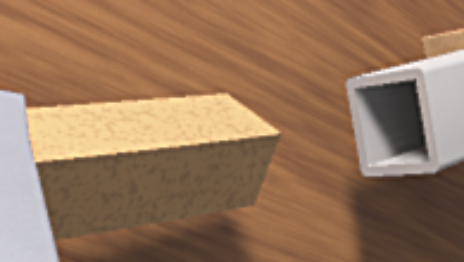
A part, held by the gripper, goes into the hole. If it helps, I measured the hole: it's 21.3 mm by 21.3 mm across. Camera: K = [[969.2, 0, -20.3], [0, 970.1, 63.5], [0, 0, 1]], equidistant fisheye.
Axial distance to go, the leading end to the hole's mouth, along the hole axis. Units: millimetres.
46.0 mm
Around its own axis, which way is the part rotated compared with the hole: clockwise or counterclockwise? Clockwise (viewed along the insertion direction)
clockwise
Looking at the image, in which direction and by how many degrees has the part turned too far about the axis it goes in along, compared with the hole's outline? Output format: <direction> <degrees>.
clockwise 34
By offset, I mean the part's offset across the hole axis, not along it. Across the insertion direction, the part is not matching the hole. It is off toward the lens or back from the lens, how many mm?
Back from the lens, 8.6 mm.
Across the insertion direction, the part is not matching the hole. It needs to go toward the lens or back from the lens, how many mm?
Toward the lens, 8.6 mm.
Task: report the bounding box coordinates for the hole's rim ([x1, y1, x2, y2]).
[354, 78, 429, 166]
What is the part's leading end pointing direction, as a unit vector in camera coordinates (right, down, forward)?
[0.86, -0.03, 0.50]
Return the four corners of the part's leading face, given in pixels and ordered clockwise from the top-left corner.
(226, 93), (281, 133), (254, 205), (203, 163)
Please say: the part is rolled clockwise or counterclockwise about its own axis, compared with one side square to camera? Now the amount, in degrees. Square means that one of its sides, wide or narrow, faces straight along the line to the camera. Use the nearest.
clockwise, 35°
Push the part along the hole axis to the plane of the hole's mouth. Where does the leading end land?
(363, 114)
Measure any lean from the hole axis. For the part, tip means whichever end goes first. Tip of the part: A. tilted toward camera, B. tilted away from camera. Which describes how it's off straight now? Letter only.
B
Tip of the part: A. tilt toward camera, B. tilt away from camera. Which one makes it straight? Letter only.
A
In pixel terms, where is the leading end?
(240, 149)
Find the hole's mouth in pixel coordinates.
(391, 124)
